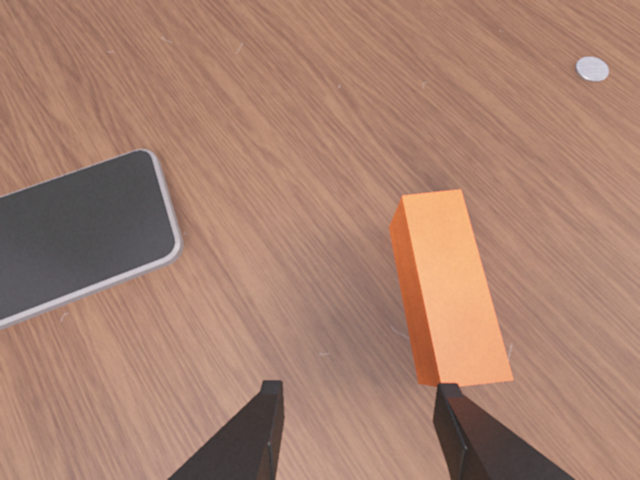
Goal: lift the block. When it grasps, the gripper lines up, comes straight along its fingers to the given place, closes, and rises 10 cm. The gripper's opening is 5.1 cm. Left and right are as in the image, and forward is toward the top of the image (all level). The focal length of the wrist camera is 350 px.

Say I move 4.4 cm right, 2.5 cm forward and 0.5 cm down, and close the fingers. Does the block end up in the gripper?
No.
